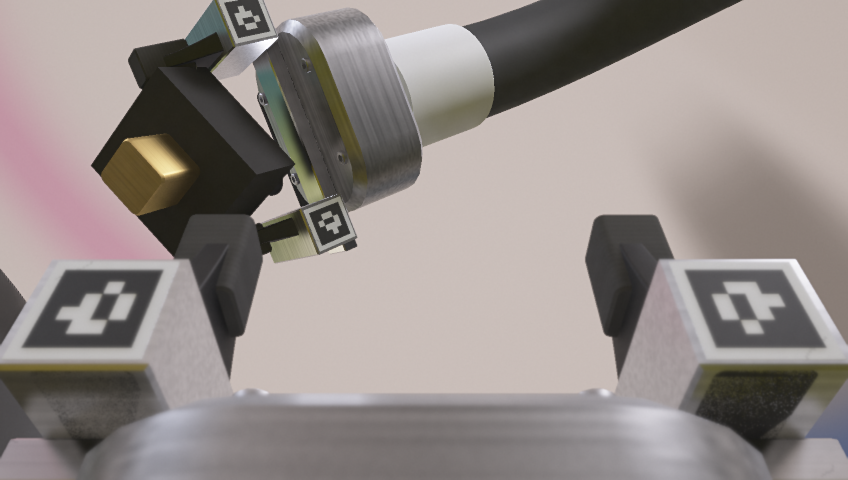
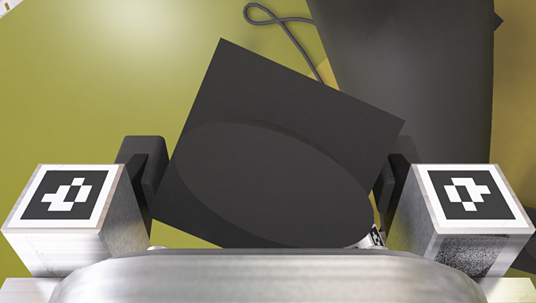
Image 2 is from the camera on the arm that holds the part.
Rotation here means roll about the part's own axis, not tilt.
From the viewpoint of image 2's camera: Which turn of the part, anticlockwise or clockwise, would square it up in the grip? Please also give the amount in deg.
23.8 degrees anticlockwise
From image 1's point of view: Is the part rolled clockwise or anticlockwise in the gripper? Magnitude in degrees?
23.8 degrees anticlockwise
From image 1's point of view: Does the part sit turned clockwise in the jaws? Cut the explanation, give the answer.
No
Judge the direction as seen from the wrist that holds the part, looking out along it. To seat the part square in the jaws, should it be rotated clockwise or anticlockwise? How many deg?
23.8 degrees anticlockwise
